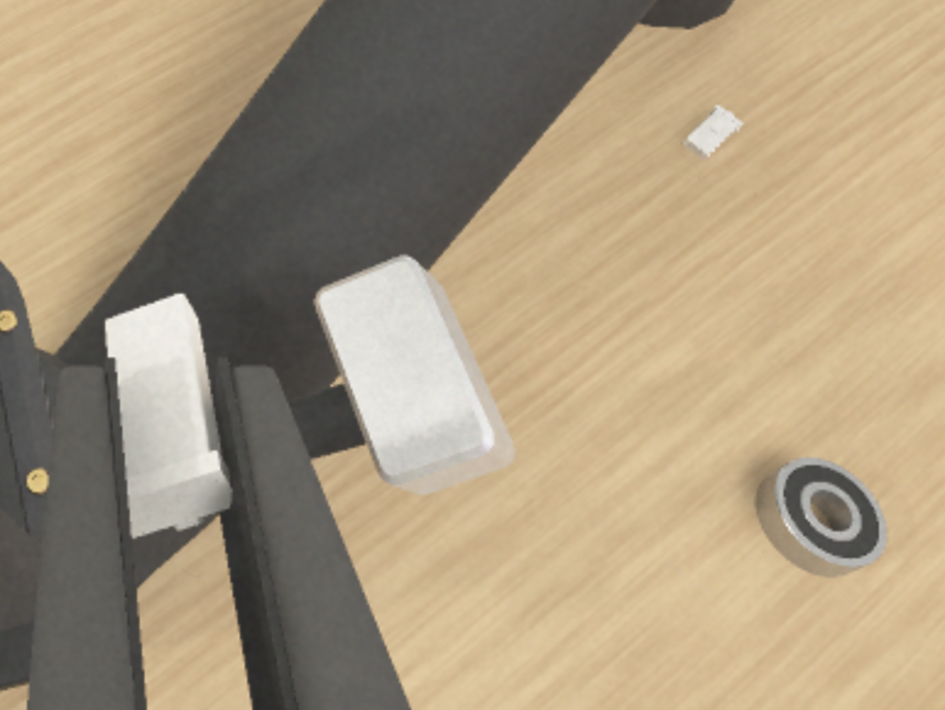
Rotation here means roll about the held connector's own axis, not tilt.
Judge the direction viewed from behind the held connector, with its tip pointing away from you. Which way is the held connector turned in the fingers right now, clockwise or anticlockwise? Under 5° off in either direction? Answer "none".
Anticlockwise

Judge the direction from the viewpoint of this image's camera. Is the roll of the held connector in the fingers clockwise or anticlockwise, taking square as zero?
Anticlockwise

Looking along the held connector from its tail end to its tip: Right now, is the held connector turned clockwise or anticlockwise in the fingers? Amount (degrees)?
Anticlockwise, 26°
